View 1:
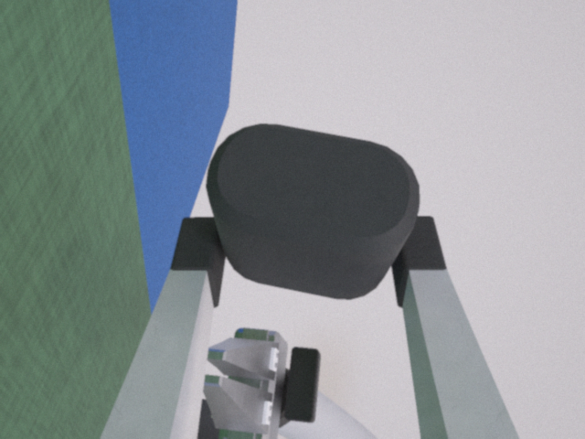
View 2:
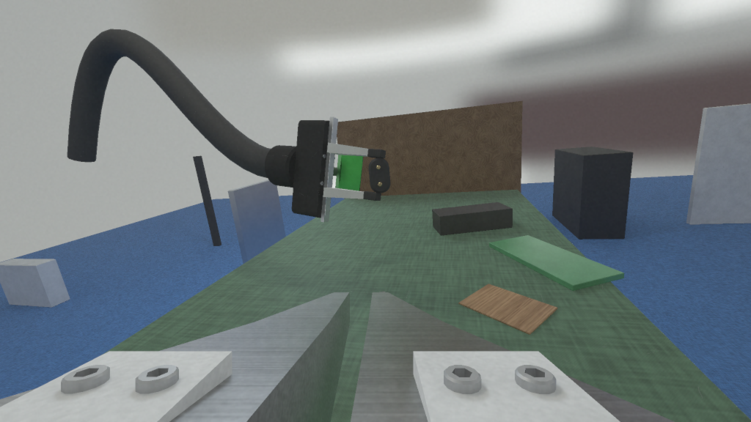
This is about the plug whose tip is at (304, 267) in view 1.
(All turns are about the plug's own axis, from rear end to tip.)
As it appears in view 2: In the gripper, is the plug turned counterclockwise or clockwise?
counterclockwise
